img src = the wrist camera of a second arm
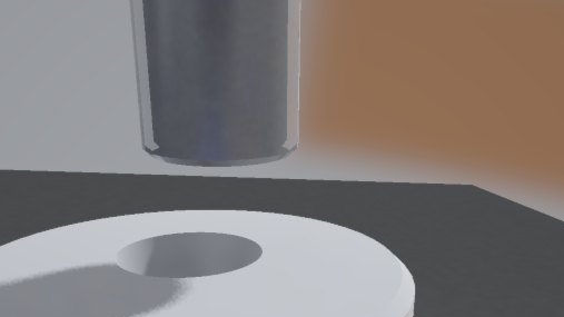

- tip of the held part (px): [221, 152]
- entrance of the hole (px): [189, 252]
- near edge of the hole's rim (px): [189, 277]
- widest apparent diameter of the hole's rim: 147 px
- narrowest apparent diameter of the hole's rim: 45 px
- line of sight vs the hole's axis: 72 degrees
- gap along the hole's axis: 15.6 mm
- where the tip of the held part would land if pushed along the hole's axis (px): [226, 259]
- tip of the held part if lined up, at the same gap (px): [182, 148]
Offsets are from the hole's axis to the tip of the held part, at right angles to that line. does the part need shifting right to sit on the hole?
no
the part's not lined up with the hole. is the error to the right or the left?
to the right
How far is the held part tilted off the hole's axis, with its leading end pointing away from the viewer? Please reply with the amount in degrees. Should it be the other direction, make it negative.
2
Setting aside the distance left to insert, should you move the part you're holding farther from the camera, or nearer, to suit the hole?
Farther
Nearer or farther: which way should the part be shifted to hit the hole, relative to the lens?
Farther
